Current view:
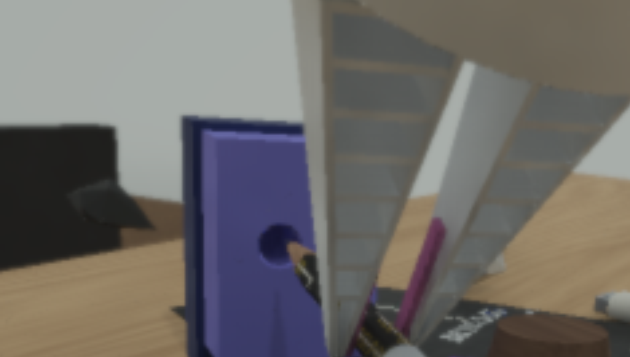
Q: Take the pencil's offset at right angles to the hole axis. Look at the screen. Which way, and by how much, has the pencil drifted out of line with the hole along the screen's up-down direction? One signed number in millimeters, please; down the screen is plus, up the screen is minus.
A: -3.8 mm
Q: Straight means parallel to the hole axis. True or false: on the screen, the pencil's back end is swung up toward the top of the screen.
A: False
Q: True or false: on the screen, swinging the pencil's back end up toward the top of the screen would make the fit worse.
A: False
